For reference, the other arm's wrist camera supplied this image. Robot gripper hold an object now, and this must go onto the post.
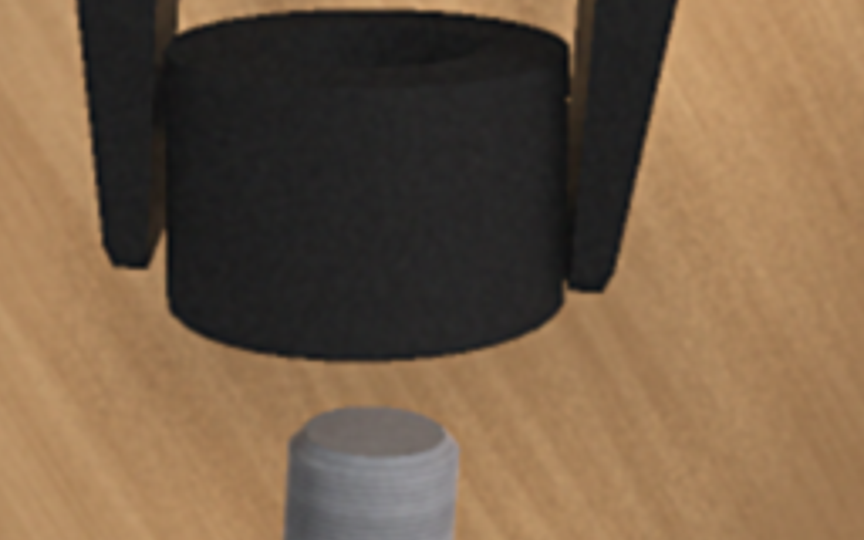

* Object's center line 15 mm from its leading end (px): (368, 72)
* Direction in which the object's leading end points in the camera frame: [-0.02, 0.99, 0.16]
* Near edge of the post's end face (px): (373, 457)
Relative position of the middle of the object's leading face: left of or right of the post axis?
Left
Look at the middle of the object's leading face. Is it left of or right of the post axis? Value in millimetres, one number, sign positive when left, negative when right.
1.0
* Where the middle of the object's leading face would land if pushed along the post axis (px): (358, 447)
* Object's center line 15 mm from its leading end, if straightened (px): (382, 72)
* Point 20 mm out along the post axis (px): (393, 140)
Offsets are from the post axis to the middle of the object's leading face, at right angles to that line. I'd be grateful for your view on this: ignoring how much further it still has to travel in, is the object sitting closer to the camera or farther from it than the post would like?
closer
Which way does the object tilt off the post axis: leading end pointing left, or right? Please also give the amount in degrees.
Right, 3°
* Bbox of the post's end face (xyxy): [305, 406, 444, 457]
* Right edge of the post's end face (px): (445, 434)
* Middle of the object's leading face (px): (367, 298)
